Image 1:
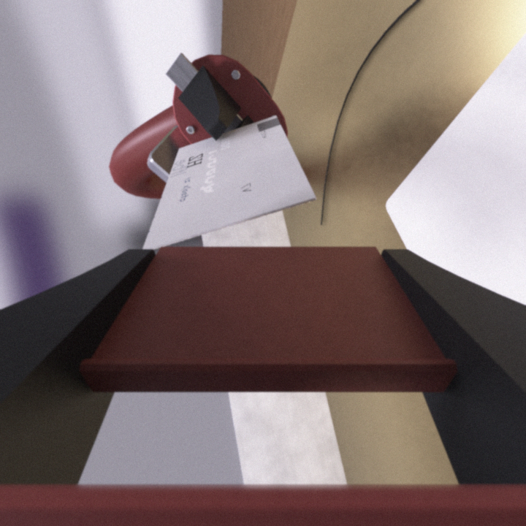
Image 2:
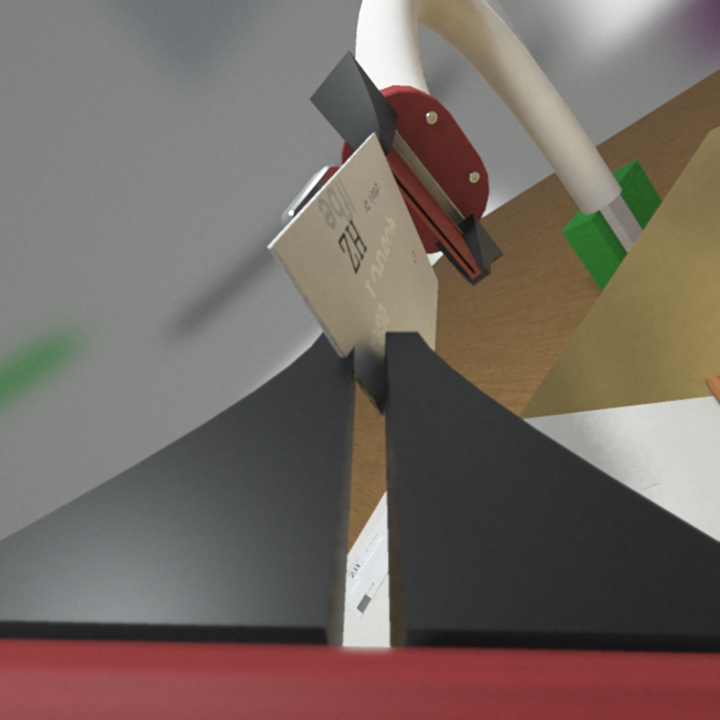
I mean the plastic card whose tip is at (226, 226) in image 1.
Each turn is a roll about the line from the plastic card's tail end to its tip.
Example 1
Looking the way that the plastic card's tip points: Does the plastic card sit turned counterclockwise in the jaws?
yes

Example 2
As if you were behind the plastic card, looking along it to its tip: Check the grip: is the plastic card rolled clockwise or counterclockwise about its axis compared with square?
counterclockwise

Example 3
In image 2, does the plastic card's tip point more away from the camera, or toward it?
away
